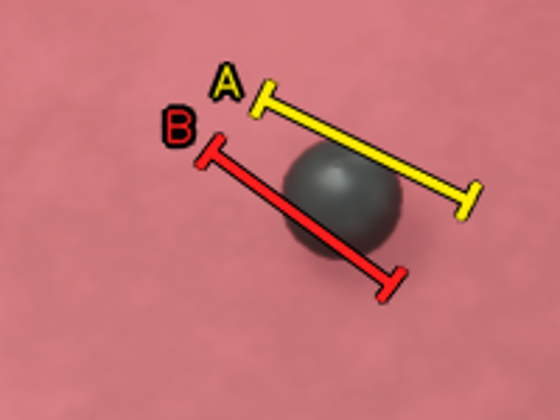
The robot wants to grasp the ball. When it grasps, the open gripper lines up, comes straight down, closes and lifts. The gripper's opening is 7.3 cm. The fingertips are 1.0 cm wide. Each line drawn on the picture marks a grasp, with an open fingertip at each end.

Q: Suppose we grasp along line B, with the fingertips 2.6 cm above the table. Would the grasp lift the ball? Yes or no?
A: No
